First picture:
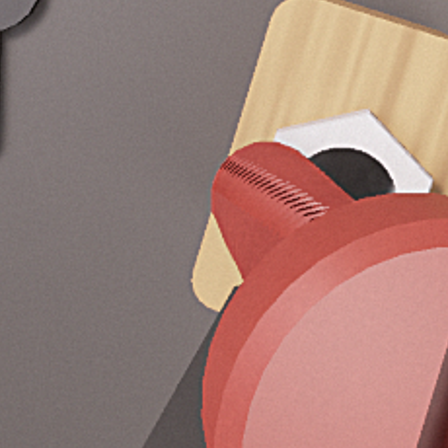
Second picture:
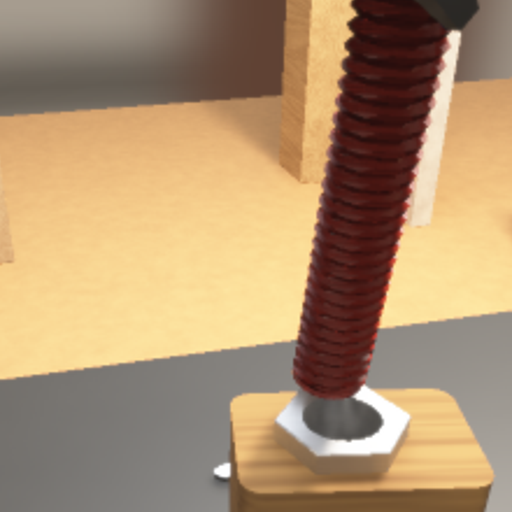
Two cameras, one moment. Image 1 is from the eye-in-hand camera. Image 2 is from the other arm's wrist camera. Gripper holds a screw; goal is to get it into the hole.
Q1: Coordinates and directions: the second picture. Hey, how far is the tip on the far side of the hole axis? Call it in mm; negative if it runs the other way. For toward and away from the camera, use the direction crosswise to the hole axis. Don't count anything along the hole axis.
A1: +13
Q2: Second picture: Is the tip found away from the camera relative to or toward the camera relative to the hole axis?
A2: Away
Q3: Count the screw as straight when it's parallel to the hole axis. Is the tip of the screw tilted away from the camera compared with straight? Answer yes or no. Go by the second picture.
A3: yes
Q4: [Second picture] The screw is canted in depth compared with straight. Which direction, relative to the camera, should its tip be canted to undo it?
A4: Toward the camera
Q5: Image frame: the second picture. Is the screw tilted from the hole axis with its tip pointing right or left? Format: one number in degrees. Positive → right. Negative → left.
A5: -5
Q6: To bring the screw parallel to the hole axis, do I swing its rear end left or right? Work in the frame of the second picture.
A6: Left
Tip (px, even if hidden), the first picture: (265, 194)
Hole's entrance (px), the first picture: (341, 202)
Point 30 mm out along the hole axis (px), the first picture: (343, 236)
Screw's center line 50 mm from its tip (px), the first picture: (309, 255)
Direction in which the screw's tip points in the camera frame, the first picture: [-0.30, -0.10, 0.95]
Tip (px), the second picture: (328, 376)
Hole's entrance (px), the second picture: (342, 417)
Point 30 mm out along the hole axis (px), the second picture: (354, 310)
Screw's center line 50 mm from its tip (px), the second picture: (363, 203)
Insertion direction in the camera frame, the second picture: [0.02, 0.81, 0.58]
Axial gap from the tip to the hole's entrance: 4 mm
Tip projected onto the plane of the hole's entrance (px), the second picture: (327, 389)
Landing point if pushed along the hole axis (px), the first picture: (266, 190)
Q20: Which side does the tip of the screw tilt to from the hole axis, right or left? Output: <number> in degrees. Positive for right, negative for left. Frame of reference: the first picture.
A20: -10
